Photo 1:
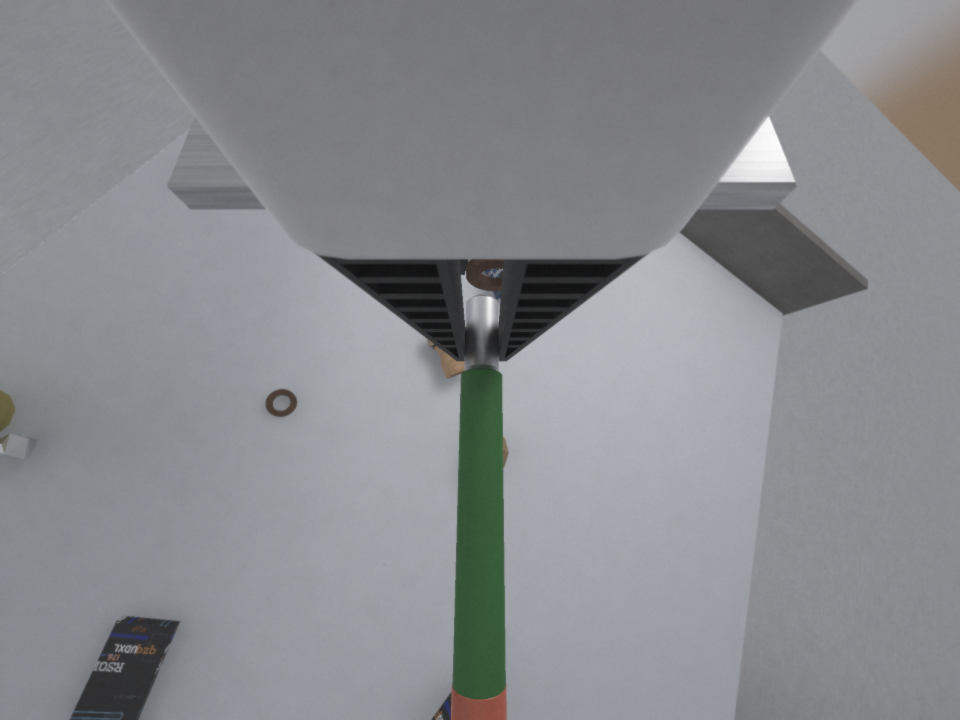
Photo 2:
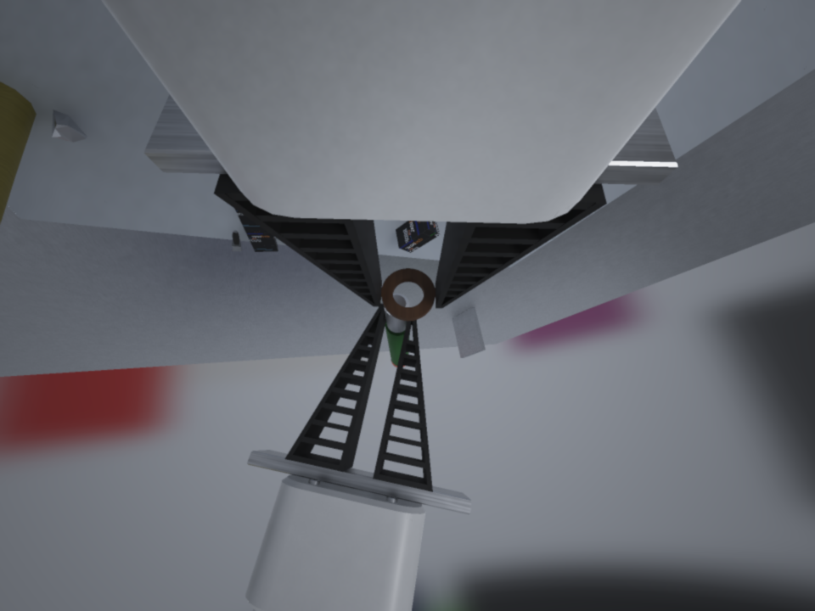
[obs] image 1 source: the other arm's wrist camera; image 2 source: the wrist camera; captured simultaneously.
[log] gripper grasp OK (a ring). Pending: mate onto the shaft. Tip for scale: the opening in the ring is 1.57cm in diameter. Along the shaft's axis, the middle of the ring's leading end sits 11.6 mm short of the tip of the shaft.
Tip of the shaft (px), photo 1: (482, 300)
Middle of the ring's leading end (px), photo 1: (496, 277)
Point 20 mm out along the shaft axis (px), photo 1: (482, 260)
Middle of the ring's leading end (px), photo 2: (408, 295)
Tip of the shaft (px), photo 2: (396, 303)
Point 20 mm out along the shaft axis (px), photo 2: (395, 287)
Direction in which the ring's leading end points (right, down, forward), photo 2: [-0.01, 0.35, 0.94]
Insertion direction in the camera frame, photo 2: [-0.02, 0.39, 0.92]
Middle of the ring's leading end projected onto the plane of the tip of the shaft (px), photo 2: (407, 304)
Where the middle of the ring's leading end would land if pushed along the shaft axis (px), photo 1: (496, 301)
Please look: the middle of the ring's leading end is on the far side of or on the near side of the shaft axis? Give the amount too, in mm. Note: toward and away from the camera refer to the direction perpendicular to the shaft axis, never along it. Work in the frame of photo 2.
0.7 mm to the near side
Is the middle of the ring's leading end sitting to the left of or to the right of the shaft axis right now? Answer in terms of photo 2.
Right
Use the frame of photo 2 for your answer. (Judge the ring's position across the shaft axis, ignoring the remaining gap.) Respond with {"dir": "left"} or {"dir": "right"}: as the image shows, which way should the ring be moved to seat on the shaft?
{"dir": "left"}
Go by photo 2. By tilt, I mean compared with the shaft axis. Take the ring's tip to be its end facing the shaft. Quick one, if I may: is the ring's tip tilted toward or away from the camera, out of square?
Away
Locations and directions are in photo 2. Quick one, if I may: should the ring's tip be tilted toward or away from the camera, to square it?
Toward
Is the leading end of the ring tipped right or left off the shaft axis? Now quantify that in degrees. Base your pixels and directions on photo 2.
0 degrees
